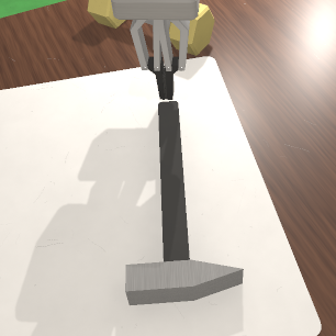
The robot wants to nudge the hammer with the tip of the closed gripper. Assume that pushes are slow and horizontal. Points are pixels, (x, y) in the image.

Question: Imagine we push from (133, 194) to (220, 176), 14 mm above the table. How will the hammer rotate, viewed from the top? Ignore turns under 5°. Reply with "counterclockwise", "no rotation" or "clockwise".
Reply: clockwise
